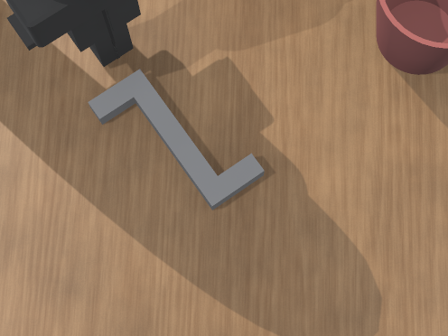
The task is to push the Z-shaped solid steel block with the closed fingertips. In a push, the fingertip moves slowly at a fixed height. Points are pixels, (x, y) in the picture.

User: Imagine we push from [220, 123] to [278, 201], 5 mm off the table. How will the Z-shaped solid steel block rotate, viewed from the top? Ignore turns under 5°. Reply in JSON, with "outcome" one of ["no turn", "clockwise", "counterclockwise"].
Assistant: {"outcome": "clockwise"}
